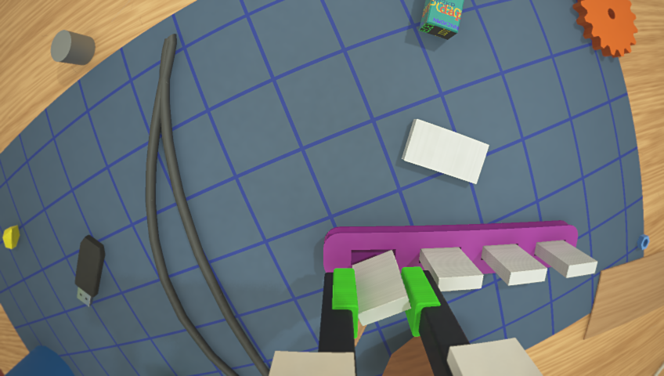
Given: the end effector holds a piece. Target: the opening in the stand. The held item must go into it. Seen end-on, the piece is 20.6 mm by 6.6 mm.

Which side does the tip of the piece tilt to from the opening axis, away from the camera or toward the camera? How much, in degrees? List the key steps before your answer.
Tip at [374, 262]
30 mm back along its center line: [381, 297]
If it were straight, that would be at [381, 293]
The difference has a component of 4.1 px away from the camera
At about 2.08 px/mm, that's 4.1 / 2.08 = 2.0 mm
Its back end leans asin(2.0 / 30) = 4° that way, so its tip points toward the camera
Final answer: 4 degrees toward
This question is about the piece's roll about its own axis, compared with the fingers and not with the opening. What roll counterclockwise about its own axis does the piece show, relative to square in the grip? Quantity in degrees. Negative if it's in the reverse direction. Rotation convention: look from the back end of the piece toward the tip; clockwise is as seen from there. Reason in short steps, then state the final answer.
Across its tip, its midline runs from [354, 270] to [393, 255]
Square in the fingers, that would run from [353, 263] to [395, 262]
So it's rolled about 23° counterclockwise
Final answer: 23
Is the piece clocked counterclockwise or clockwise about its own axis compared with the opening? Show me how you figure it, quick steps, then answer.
Across its tip, its midline runs from [354, 270] to [393, 255]
Matched to the opening, that would run from [353, 263] to [395, 262]
So it's rolled about 23° counterclockwise
Final answer: Counterclockwise
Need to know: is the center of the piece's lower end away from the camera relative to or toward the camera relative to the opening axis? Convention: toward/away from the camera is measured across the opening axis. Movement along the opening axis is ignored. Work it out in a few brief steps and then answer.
Tip at [374, 262], opening at [373, 257]
Gap along the axis ≈ 2.8 mm
Pushed straight in, it lands at [373, 260]
Its miss has a component of 3.4 px away from the camera
Scale that way ≈ 1.83 px/mm
Offset = 3.4 / 1.83 = 1.9 mm
Final answer: Away
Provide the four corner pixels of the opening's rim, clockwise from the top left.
[351, 249], [396, 249], [395, 264], [350, 264]
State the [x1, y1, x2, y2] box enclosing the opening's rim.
[350, 249, 396, 264]
